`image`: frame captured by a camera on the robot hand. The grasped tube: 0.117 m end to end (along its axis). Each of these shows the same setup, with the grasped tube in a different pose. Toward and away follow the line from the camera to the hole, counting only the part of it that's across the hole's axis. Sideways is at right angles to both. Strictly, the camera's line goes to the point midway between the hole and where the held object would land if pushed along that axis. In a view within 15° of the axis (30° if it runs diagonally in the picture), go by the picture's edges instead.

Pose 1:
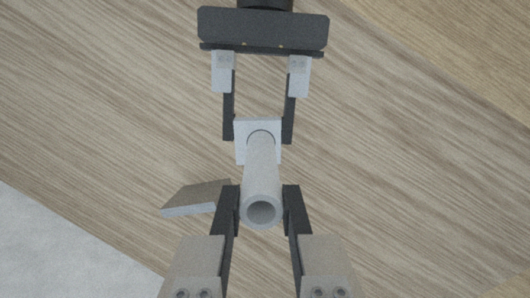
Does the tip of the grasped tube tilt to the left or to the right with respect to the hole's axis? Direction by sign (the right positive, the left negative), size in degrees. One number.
0

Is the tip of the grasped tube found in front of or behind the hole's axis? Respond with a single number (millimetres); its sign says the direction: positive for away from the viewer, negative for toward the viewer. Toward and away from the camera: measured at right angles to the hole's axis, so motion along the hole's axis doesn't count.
0.0

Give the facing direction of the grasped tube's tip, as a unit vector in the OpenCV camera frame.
[-0.02, -0.39, 0.92]

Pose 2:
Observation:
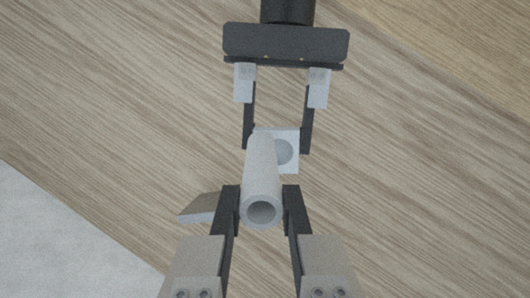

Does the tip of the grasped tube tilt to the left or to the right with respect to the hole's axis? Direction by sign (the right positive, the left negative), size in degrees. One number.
-4

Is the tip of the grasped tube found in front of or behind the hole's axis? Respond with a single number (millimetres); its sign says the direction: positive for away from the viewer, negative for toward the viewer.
-9.3

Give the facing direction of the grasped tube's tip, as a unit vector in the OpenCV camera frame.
[-0.02, -0.39, 0.92]

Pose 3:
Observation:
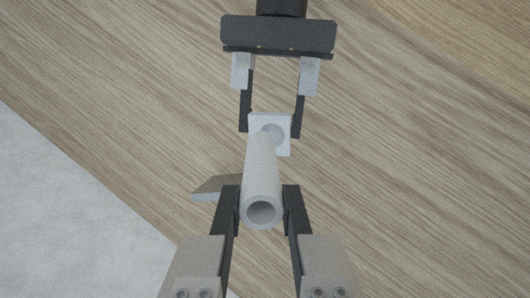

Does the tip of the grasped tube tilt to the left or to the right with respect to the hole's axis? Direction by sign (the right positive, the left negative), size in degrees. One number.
-9

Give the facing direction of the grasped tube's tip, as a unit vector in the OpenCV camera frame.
[-0.02, -0.39, 0.92]
